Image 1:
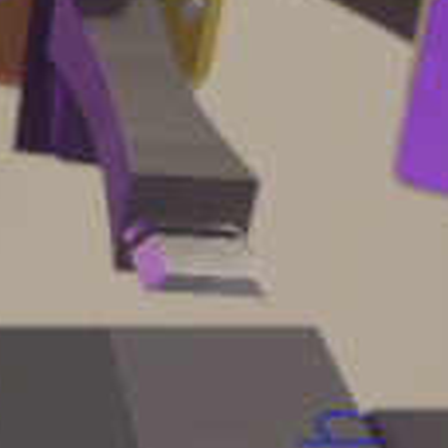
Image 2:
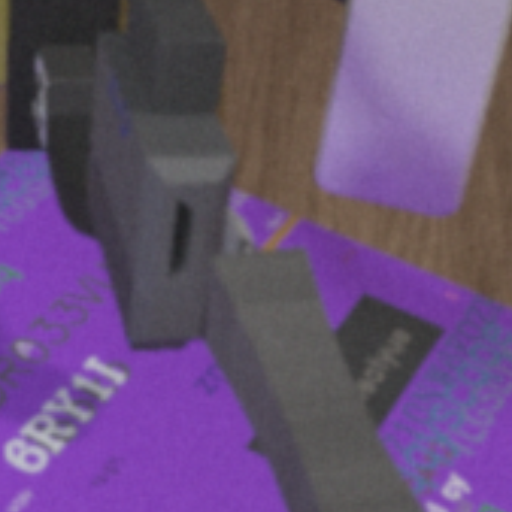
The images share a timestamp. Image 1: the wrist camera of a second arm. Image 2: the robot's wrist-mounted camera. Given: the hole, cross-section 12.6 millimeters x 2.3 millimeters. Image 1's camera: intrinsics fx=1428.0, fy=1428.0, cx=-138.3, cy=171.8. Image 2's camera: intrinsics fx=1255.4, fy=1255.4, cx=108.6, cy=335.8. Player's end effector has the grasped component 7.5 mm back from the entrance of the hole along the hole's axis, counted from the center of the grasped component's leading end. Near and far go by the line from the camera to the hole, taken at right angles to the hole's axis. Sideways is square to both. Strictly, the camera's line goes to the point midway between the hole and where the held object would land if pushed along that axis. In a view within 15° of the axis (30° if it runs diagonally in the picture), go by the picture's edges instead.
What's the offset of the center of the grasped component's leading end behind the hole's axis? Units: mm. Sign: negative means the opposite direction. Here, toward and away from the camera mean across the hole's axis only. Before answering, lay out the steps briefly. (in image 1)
Image 1: leading end at [209, 285], hole at [178, 372]
Image 2: leading end at [231, 245], hole at [181, 239]
Let g be the gap along the axis, d the offset away from image 1's camera, and s the offset to the right in image 1
s ≈ 5.2 mm
In image 1 it looks 6.8 mm out along the axis: 0.62 g - 0.79 d + 0.03 s = 6.8
In image 2 it looks 5.5 mm across the axis (right is positive): -0.7 d + 0.71 s = 5.5
Solving: g = 7.4 mm, d = -2.6 mm
Answer: -2.6
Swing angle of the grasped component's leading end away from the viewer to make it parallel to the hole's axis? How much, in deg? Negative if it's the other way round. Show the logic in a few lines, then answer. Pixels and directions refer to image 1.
Leading end at [209, 285]
50 mm back along its center line: [118, 61]
If it were straight, that would be at [122, 64]
The difference has a component of 3.9 px toward the viewer
At about 7.33 px/mm, that's 3.9 / 7.33 = 0.5 mm
Its rear end leans asin(0.5 / 50) = 1° that way, so its leading end points away from the viewer
Answer: -1
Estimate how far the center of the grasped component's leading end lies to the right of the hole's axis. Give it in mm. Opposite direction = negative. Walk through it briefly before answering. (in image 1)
Leading end at [209, 285], hole at [178, 372]
Gap along the axis ≈ 7.5 mm
Pushed straight in, it lands at [227, 332]
Its miss has a component of 60.1 px to the right
Scale that way ≈ 11.55 px/mm
Offset = 60.1 / 11.55 = 5.2 mm
Answer: 5.2
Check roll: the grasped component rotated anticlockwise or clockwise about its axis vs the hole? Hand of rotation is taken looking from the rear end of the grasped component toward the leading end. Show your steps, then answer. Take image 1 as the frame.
Across its leading end, its midline runs from [150, 282] to [267, 288]
Matched to the hole, that would run from [150, 285] to [268, 285]
So it's rolled about 4° anticlockwise
Answer: Anticlockwise
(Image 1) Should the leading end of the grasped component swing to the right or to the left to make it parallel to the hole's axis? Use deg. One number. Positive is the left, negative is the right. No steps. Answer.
0
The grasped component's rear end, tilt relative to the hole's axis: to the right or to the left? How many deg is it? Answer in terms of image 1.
0°
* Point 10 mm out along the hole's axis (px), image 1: [157, 309]
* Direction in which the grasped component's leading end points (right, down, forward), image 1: [0.01, 0.48, -0.88]
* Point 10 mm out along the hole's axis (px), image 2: [198, 284]
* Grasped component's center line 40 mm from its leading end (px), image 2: [331, 471]
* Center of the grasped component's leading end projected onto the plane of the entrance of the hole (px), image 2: [217, 213]
